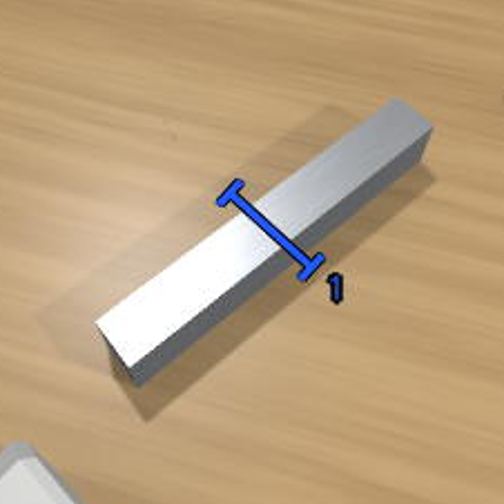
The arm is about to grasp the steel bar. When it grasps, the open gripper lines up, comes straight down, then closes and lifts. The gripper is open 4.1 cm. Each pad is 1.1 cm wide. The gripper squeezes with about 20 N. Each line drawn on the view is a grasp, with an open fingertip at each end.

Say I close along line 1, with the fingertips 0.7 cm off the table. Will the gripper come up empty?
No
